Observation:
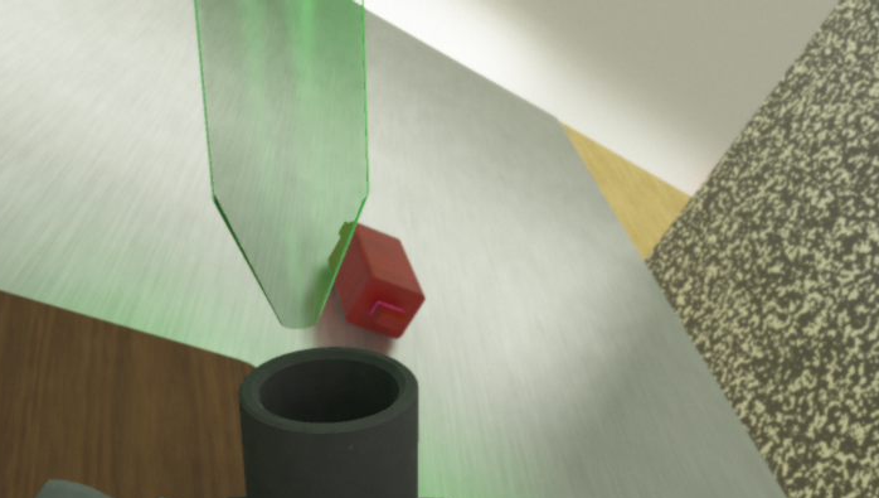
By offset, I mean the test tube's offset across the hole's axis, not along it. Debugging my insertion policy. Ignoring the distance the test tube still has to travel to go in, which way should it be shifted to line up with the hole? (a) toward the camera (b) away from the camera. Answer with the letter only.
b

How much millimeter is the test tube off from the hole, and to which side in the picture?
3.0 mm to the left

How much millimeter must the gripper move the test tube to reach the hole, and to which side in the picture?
3.0 mm to the right

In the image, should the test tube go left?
No
